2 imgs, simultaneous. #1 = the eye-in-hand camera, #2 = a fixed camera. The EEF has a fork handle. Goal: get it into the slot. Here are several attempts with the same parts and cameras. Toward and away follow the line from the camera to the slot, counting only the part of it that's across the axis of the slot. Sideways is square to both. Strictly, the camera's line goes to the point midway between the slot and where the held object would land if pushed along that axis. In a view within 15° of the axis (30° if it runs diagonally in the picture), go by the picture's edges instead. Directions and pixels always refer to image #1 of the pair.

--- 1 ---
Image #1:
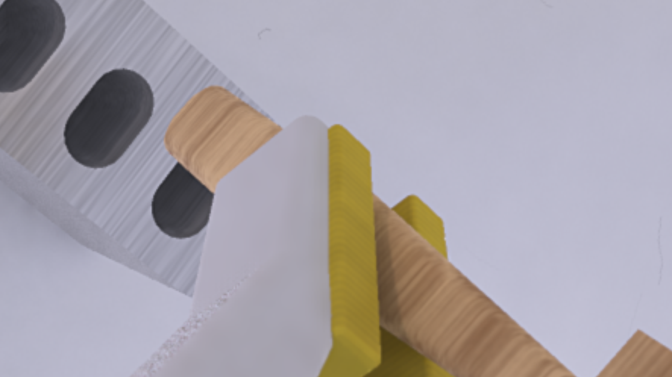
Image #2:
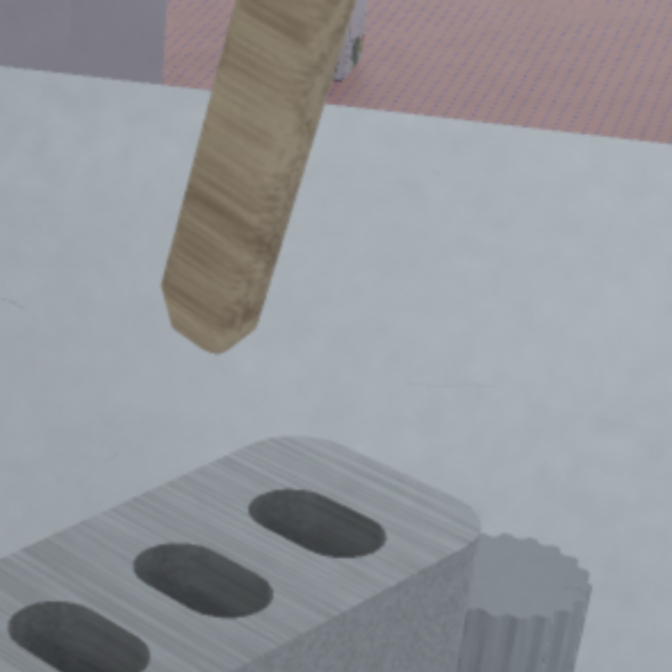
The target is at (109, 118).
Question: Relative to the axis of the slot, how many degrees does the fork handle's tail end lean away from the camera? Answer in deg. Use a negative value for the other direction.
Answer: -2
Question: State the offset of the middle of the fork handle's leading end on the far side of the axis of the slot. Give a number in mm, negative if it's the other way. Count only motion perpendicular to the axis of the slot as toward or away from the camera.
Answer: 2
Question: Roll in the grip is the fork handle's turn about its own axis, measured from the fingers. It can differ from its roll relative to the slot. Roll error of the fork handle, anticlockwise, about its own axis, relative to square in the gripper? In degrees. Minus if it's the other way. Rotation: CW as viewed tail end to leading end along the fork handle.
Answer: -1
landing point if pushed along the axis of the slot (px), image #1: (122, 103)
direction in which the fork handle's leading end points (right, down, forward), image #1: [-0.39, -0.32, 0.86]

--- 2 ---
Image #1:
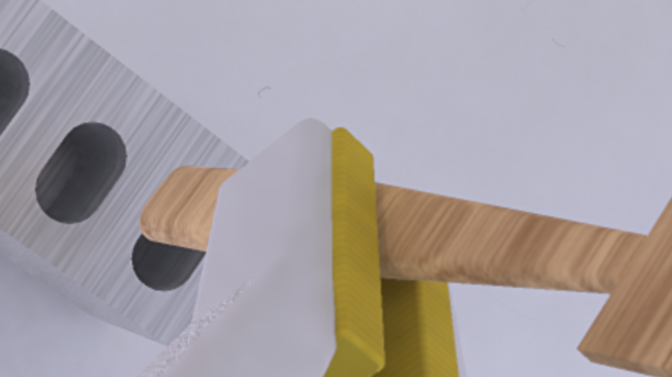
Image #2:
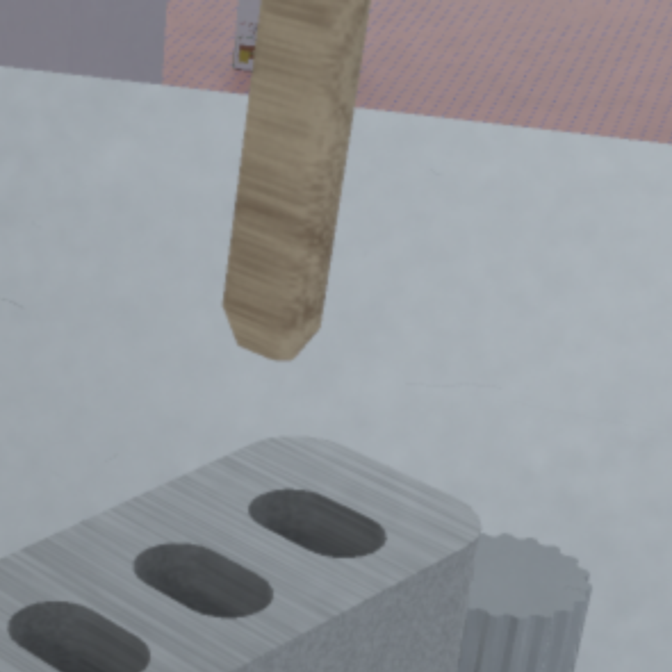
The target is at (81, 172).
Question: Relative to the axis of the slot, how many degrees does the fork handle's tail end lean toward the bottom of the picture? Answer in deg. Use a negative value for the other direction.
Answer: 2
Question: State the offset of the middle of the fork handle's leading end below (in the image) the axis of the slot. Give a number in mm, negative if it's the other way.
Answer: 4
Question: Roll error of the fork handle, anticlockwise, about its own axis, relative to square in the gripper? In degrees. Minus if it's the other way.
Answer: 0
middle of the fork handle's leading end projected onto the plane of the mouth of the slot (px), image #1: (114, 198)
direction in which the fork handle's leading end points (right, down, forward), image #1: [-0.48, -0.07, 0.87]

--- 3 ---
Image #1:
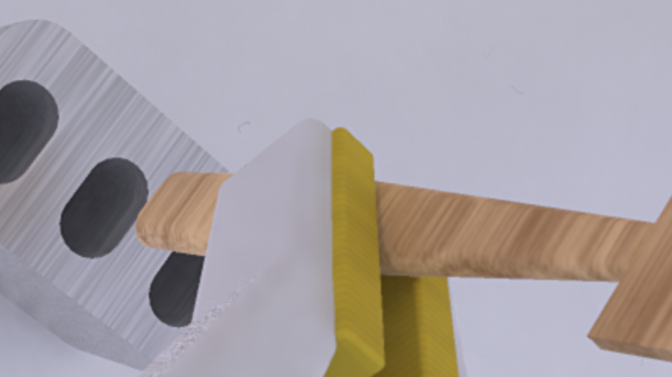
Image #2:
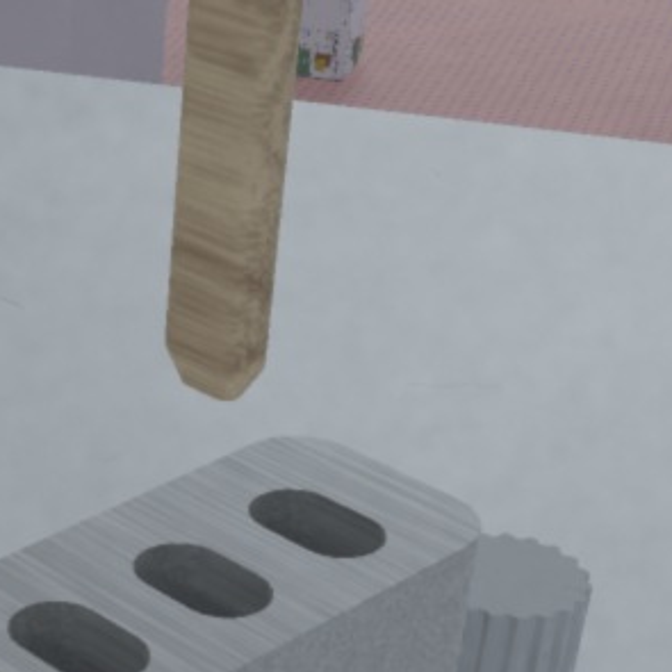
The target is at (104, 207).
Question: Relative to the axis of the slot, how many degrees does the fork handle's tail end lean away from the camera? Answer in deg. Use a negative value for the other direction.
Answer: 0
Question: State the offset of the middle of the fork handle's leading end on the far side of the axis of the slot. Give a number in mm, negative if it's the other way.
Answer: -2
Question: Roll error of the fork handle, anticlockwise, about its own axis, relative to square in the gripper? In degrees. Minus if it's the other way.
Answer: 0
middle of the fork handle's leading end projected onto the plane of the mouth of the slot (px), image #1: (93, 203)
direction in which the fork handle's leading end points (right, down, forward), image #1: [-0.50, -0.05, 0.87]

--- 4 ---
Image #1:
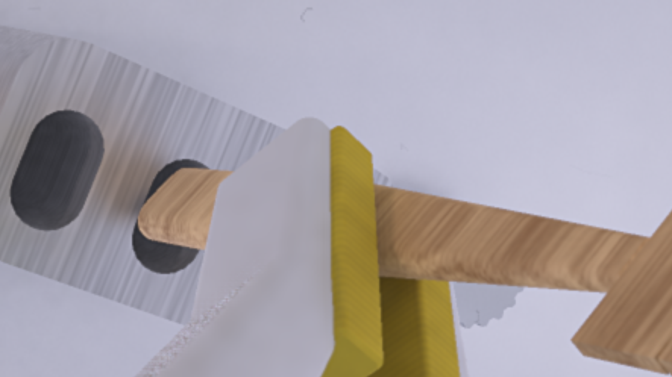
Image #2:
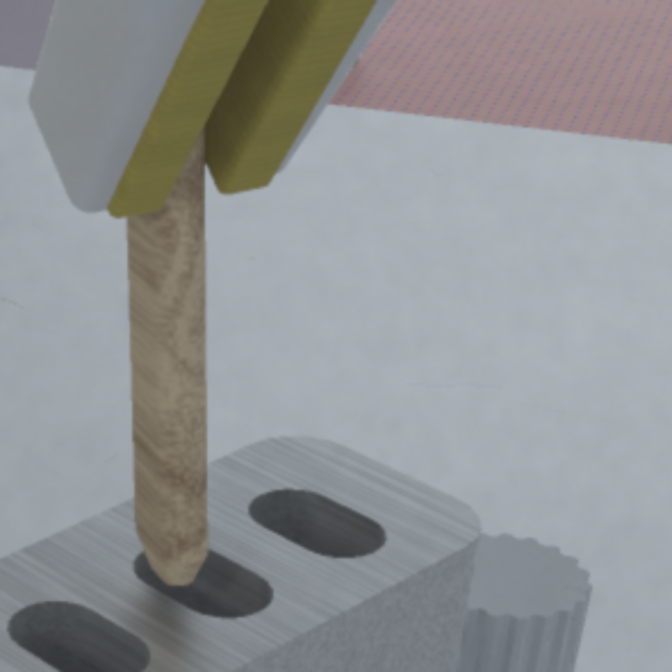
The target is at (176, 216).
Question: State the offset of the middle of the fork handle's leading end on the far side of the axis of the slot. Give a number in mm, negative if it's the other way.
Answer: -4
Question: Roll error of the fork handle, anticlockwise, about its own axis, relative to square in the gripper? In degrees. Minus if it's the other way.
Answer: -7
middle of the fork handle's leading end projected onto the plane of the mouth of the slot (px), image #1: (156, 200)
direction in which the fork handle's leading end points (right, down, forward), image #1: [-0.48, -0.07, 0.87]

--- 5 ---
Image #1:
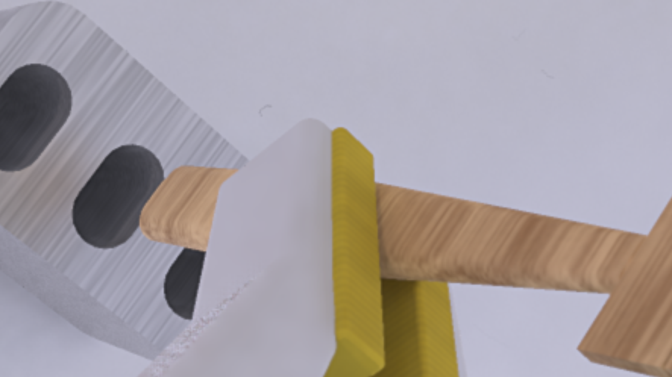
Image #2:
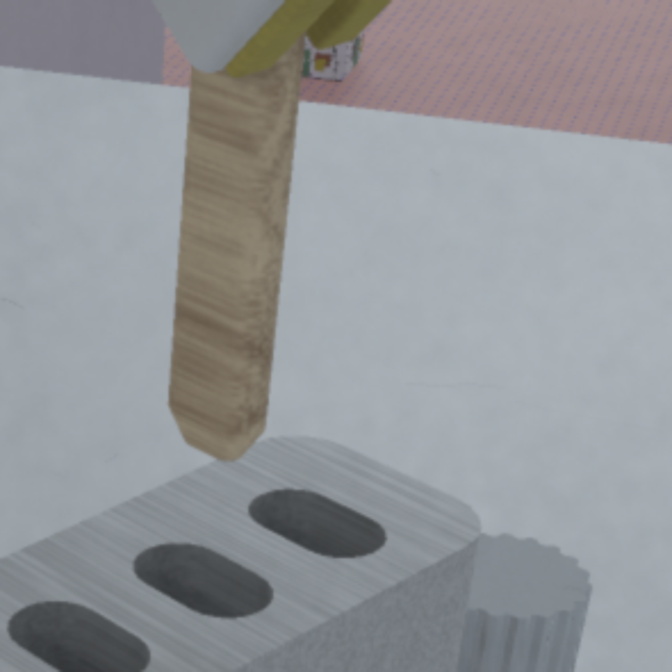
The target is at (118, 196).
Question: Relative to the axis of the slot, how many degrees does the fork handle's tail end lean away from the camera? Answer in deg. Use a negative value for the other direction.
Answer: 0
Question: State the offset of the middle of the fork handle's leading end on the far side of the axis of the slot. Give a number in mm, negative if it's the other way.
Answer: 0
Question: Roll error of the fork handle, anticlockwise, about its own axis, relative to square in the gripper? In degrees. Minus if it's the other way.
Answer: 0
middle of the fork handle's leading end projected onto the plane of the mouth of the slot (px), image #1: (118, 196)
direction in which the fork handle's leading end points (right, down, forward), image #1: [-0.48, -0.07, 0.87]

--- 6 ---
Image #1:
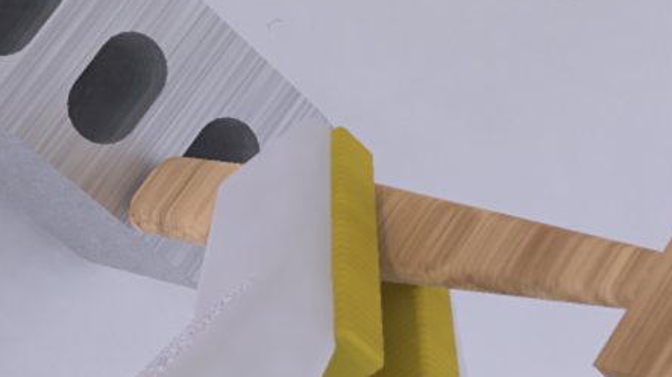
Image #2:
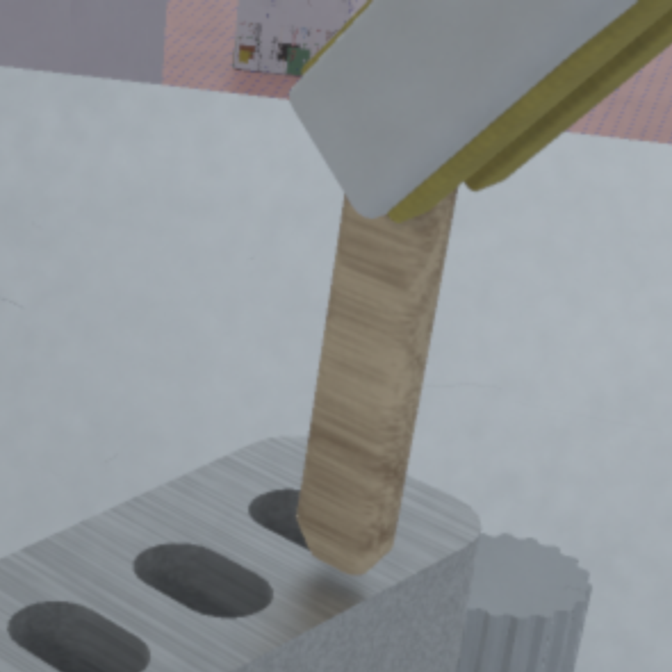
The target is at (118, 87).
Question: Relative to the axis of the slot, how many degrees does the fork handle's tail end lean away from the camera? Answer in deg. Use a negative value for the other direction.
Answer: 2
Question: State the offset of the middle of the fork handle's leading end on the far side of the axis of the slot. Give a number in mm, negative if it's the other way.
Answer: 5
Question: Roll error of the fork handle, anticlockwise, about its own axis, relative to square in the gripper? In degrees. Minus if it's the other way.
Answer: 0
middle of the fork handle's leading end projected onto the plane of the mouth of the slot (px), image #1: (145, 191)
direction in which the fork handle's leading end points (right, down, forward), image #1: [-0.51, -0.10, 0.85]
